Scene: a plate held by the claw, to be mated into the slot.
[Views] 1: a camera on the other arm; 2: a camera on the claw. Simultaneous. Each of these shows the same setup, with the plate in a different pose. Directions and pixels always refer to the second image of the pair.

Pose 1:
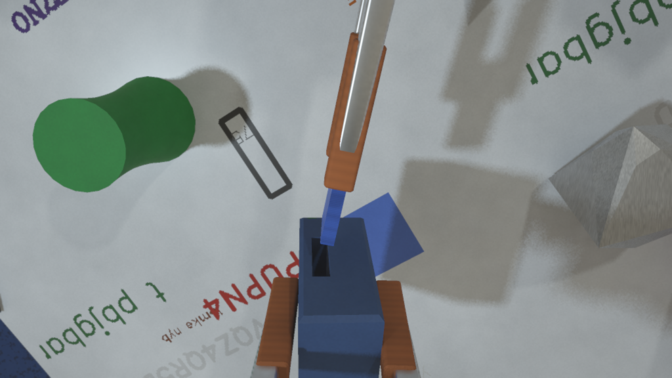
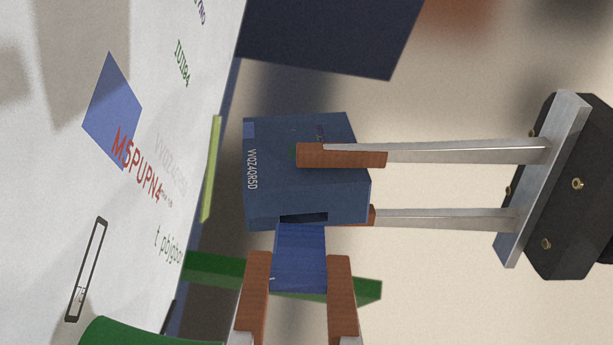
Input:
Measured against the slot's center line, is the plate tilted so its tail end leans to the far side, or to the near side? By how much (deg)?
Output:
11° to the near side

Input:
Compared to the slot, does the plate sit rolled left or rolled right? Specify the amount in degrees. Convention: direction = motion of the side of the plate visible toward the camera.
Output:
4° right

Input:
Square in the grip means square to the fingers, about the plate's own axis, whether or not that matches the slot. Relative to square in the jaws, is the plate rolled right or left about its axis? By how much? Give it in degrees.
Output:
0°

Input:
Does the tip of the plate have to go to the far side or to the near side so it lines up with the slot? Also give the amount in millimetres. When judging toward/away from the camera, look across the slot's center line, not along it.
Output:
2.4 mm to the far side
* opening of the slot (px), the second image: [303, 218]
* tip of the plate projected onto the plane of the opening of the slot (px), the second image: [298, 215]

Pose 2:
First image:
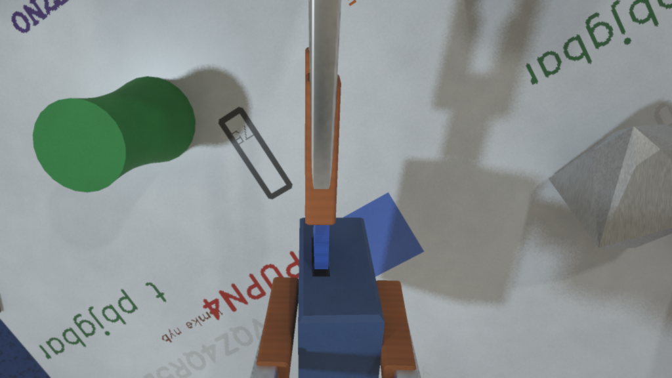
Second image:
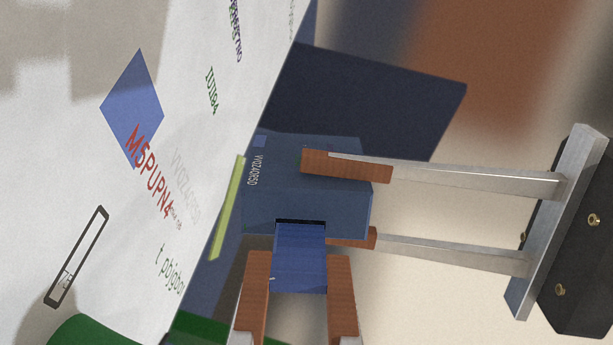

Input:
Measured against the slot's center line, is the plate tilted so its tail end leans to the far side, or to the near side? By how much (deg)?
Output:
0°

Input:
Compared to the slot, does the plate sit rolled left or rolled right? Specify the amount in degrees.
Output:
0°

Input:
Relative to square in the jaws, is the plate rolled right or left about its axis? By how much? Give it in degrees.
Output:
0°

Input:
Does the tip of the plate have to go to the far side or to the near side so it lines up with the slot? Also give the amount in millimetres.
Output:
0.0 mm
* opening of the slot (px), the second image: [300, 225]
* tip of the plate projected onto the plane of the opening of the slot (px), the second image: [300, 225]

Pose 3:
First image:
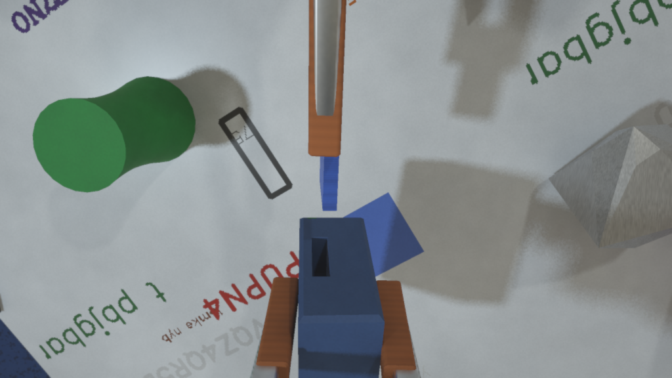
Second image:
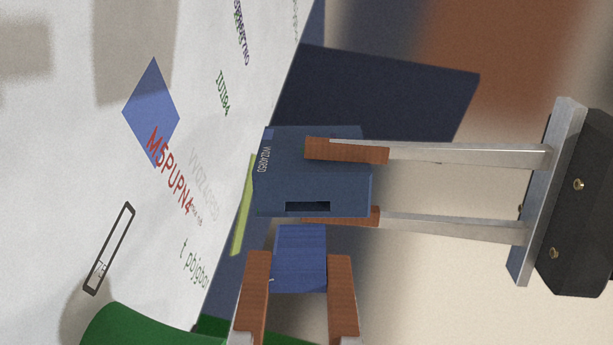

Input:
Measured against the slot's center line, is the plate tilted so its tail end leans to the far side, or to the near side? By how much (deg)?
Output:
0°

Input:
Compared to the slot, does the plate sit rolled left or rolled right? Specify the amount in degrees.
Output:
1° left

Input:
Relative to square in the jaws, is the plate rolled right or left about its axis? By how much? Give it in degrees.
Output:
5° left

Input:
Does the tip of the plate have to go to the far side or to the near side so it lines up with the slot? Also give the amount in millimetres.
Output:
1.8 mm to the far side
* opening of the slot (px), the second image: [307, 206]
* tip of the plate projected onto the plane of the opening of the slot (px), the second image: [302, 203]

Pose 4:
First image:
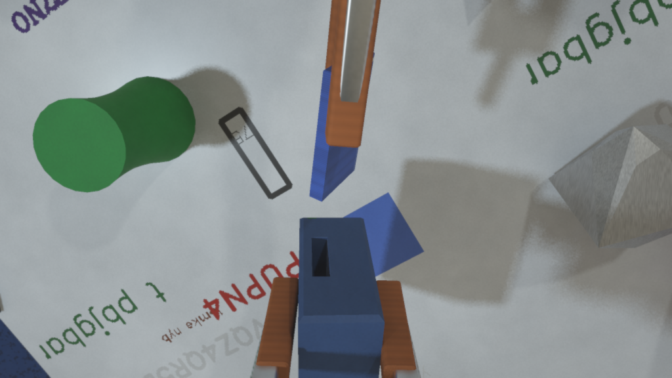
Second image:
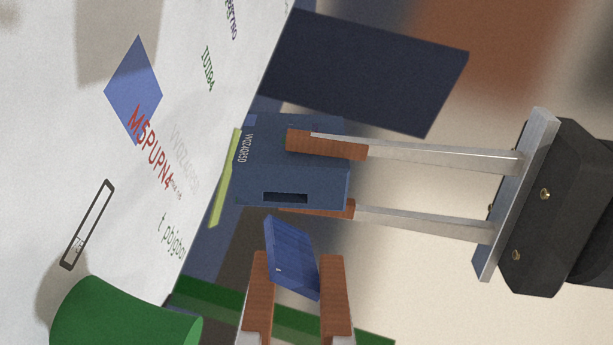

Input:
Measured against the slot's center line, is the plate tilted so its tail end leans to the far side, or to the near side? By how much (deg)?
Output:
5° to the near side

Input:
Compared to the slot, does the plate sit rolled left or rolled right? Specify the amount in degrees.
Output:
32° right

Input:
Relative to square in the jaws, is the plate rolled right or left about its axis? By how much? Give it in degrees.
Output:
32° right

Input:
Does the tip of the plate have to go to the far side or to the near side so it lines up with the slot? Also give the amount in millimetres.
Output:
3.1 mm to the far side
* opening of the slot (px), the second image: [285, 197]
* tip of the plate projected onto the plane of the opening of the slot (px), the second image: [289, 192]

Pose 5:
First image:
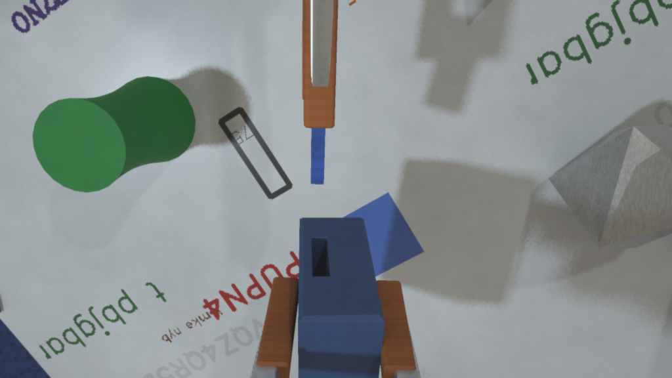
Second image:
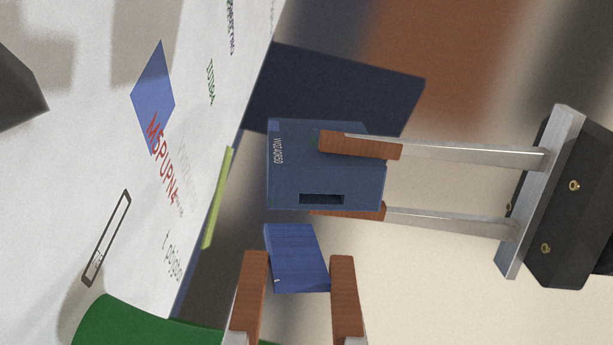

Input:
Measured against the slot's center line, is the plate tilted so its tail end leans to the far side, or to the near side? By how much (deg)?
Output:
1° to the far side

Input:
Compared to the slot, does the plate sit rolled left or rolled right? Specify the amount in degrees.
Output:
3° right

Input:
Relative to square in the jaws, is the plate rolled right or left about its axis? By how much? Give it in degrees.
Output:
4° right

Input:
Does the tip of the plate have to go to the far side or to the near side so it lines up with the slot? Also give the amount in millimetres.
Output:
2.7 mm to the far side
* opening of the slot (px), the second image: [321, 199]
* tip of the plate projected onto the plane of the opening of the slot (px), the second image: [285, 199]

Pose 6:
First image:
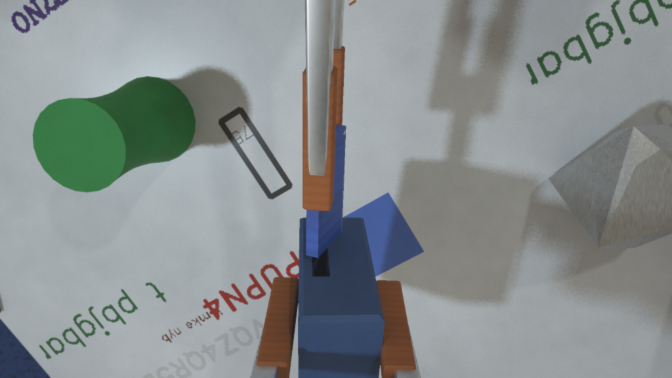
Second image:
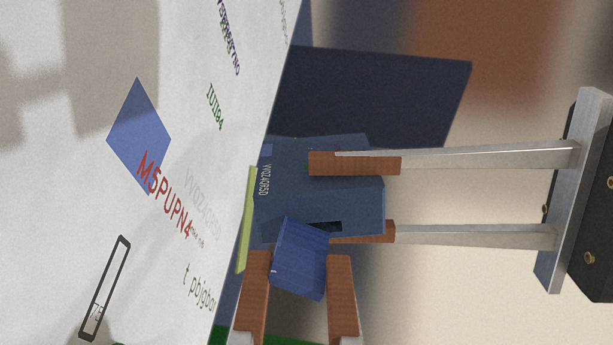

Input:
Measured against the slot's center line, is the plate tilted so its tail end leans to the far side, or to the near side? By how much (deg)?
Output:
0°

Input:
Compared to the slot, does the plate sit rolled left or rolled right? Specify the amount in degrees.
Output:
26° right

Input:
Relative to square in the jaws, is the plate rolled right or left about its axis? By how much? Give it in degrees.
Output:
18° right

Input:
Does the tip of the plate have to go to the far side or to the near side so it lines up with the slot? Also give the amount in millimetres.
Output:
1.4 mm to the far side
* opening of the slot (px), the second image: [316, 228]
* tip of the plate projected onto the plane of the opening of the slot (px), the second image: [305, 225]
